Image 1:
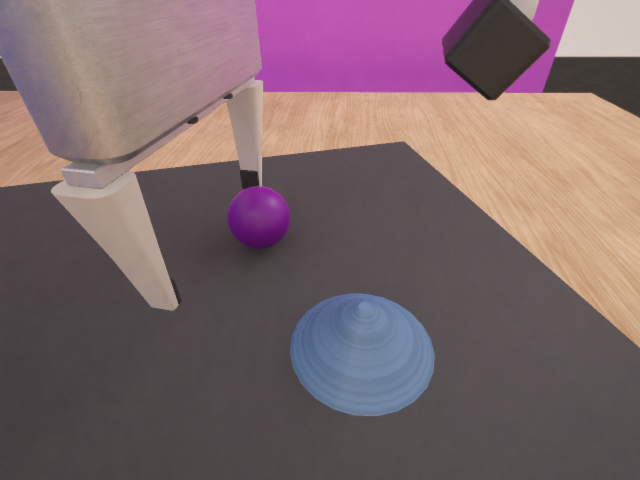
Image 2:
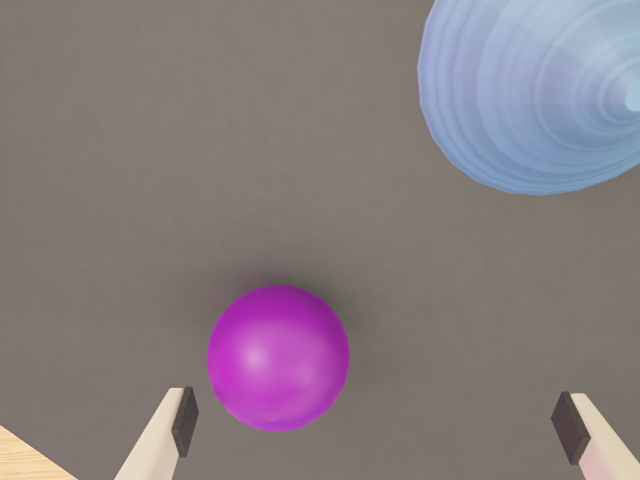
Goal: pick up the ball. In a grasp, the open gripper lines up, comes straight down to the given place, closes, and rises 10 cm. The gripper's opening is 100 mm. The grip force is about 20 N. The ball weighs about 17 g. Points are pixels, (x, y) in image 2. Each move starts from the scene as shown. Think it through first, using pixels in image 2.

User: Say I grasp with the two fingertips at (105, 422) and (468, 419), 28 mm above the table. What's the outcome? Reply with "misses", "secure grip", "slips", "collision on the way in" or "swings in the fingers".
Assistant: Way in: clear.
The fingers overlap it by 7 mm from their tips.
They meet a corner or a slope.
That's too steep for friction to hold.
Answer: slips

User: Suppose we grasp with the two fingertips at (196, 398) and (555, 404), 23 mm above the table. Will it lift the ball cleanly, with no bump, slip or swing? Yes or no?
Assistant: Way in: clear.
The fingers overlap it by 13 mm from their tips.
They only catch its edge, so the first finger pushes it aside.
Answer: No

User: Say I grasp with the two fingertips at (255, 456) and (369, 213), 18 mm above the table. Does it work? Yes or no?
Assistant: Way in: clear.
The fingers overlap it by 20 mm from their tips.
Width at the pads: 37 mm
Once gripped, the pads press on it head-on.
Weight: about 17 g
Center of mass: (279, 355), 6 mm horizontally from the middle of where it's gripped
The pads can hold that.
Answer: Yes
